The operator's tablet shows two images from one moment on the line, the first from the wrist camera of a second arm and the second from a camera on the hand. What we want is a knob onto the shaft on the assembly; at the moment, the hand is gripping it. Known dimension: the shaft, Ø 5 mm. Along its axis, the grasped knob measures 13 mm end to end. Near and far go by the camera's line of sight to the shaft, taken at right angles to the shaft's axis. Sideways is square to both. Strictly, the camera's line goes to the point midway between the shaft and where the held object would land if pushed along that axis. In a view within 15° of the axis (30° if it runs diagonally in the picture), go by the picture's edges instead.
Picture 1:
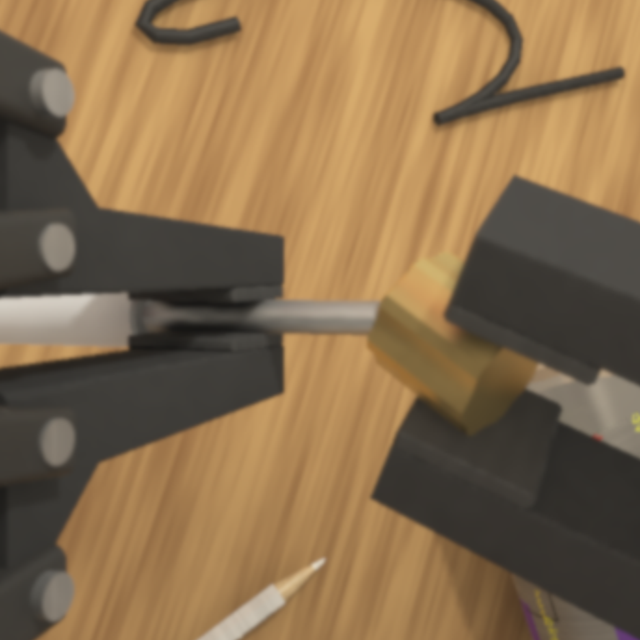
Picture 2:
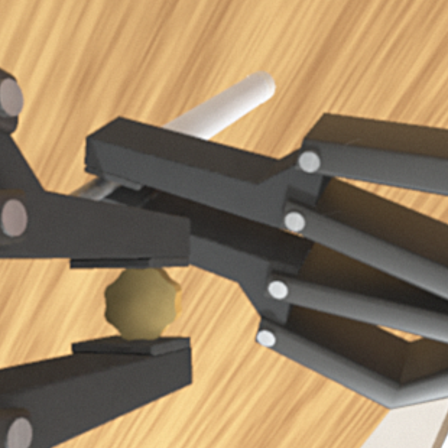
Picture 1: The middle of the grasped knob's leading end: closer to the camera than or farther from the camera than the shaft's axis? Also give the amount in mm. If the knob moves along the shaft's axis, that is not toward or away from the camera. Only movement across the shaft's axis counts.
31.4 mm closer
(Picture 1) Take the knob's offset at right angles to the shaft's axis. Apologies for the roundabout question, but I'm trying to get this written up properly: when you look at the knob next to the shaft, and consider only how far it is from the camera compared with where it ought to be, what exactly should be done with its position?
Move it farther from the camera
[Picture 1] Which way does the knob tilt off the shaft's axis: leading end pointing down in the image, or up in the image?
Up
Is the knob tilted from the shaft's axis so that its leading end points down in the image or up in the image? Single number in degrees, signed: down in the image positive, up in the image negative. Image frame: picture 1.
-32
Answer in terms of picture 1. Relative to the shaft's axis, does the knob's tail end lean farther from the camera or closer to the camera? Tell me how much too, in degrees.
15 deg closer
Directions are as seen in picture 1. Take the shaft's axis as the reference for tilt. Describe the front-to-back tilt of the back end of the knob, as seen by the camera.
Leaning toward the camera
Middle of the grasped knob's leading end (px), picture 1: (411, 306)
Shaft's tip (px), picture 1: (379, 318)
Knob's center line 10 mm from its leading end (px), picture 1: (482, 359)
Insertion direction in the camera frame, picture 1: [-0.96, 0.00, 0.27]
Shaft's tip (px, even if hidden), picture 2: (59, 212)
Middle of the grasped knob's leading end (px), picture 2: (149, 300)
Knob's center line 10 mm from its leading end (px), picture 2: (142, 303)
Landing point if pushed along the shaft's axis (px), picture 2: (179, 271)
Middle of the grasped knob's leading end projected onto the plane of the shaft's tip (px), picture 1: (295, 305)
